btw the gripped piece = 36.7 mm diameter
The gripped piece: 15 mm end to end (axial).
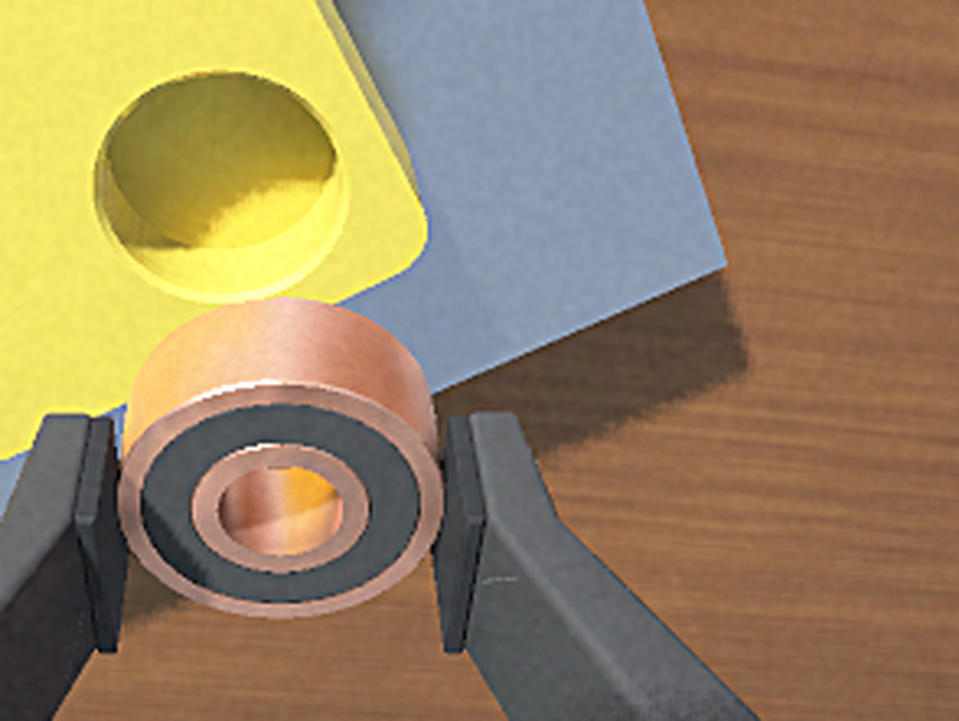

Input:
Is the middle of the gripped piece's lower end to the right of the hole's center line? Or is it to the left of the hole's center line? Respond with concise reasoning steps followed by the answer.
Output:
Leading end at x=280, y=425, hole at x=222, y=195
Gap along the axis ≈ 55.4 mm
Pushed straight in, it lands at x=264, y=194
Its miss has a component of 42.8 px to the right
Scale that way ≈ 6.47 px/mm
Offset = 42.8 / 6.47 = 6.6 mm
=> right
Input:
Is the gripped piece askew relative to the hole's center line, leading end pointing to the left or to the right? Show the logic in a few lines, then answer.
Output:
Leading end at x=280, y=425
10 mm back along its center line: x=280, y=482
If it were straight, that would be at x=284, y=482
The difference has a component of 3.8 px to the left
At about 8.77 px/mm, that's 3.8 / 8.77 = 0.4 mm
Its rear end leans asin(0.4 / 10) = 2° that way, so its leading end points to the right
=> right
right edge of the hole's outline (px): x=342, y=191
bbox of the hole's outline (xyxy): [100, 79, 342, 296]
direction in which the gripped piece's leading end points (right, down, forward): [0.00, -0.69, 0.72]
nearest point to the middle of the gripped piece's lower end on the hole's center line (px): x=225, y=427
